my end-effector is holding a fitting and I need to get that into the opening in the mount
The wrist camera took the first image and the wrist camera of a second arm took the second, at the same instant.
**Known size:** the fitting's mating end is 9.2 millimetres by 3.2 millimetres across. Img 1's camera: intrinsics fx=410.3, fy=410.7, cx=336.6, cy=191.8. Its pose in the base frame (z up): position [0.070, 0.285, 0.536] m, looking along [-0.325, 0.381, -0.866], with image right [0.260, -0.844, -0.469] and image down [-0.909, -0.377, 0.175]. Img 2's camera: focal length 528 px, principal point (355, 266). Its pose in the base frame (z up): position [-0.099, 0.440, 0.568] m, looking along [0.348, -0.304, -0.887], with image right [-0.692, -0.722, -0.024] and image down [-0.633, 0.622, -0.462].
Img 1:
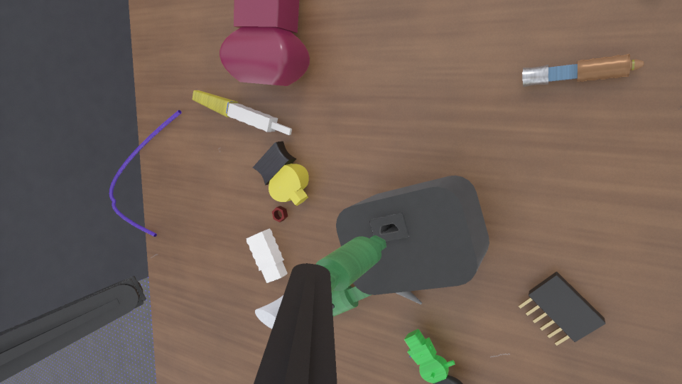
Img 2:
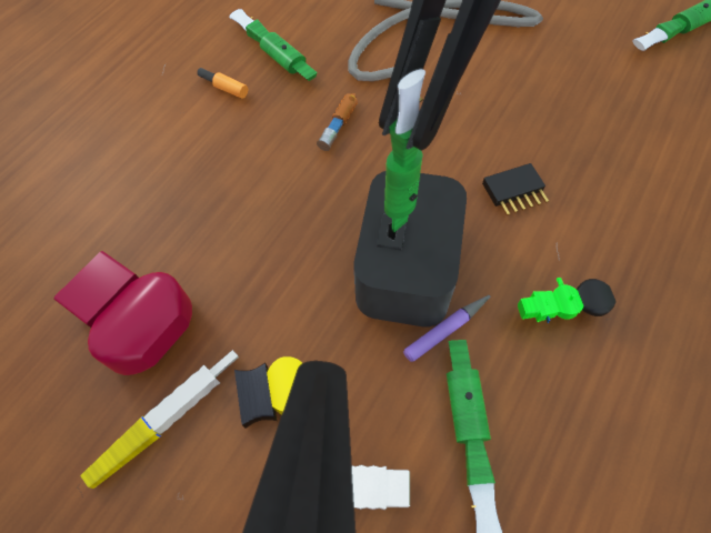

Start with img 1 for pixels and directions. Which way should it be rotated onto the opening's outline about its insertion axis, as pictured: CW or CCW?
CCW

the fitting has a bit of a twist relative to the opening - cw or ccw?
cw
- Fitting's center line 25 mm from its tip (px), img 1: (357, 255)
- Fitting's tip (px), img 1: (379, 240)
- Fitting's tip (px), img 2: (398, 225)
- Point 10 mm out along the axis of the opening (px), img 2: (392, 219)
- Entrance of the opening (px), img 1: (388, 228)

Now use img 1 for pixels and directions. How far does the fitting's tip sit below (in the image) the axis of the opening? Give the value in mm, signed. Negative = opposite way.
3.6

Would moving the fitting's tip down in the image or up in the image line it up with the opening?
Up
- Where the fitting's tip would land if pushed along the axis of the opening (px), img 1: (386, 235)
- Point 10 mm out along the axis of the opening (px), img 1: (380, 233)
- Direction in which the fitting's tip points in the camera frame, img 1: [0.47, -0.18, 0.87]
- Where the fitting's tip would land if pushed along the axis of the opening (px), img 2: (397, 234)

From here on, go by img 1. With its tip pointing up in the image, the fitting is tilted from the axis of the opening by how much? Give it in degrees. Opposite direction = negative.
0

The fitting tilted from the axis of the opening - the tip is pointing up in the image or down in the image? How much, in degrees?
0°
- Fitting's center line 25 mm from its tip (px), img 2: (401, 194)
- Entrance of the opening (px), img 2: (392, 230)

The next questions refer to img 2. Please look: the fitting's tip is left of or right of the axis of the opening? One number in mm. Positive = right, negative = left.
2.9

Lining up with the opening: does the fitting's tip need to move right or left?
Left
